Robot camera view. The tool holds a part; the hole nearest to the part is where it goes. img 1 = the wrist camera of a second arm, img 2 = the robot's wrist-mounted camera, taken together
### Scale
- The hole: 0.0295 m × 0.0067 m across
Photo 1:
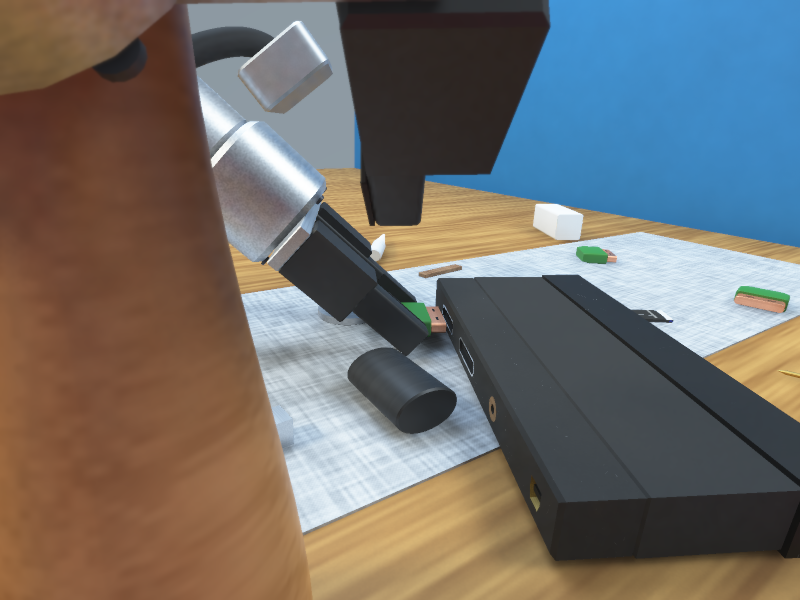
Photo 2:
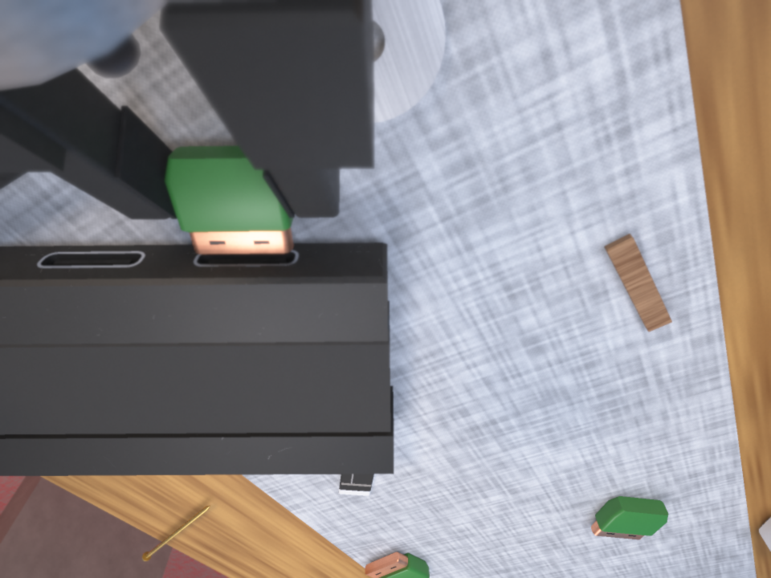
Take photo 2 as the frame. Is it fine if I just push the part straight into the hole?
Yes. It's lined up and straight, so push it straight in.
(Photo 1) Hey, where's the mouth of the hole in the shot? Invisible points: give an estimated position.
[447, 319]
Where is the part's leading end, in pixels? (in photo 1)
[441, 319]
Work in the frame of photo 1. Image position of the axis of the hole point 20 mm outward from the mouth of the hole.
[413, 319]
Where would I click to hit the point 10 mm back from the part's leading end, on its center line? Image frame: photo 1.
[424, 319]
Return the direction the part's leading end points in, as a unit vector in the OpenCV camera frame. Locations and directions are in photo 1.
[0.99, 0.01, 0.11]
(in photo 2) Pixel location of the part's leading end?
[244, 248]
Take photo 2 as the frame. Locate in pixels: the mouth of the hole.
[246, 258]
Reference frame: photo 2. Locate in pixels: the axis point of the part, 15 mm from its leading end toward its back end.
[234, 203]
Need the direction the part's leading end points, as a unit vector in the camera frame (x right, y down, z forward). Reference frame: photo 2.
[0.01, 0.78, 0.63]
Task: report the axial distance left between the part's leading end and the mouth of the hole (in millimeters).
3
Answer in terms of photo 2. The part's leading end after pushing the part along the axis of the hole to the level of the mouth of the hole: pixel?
[247, 257]
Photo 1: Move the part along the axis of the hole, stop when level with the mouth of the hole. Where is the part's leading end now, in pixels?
[447, 319]
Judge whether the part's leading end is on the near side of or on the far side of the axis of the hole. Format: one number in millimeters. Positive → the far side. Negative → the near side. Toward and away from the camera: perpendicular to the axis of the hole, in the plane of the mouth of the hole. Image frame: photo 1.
0
